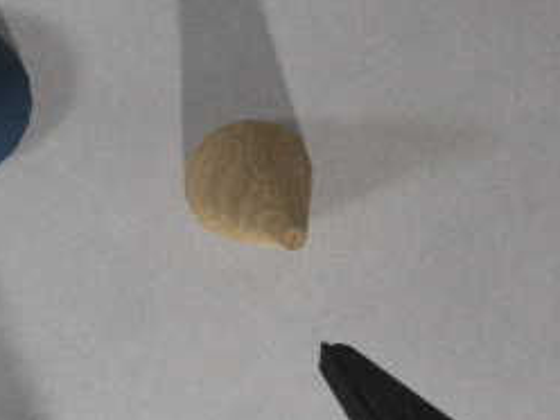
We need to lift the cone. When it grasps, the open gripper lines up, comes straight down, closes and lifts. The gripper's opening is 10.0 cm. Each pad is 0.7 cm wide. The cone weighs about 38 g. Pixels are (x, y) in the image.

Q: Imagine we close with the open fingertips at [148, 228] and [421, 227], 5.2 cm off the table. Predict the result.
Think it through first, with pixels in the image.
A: Way in: clear.
The fingers overlap it by 1.0 cm from their tips.
Width at the pads: 1.6 cm
Once gripped, the pads press on it about 20° from head-on.
Weight: about 38 g
Center of mass: [259, 195], 0.0 cm horizontally from the middle of where it's gripped
The pads can hold that.
Answer: It's held firmly, and lifts cleanly.
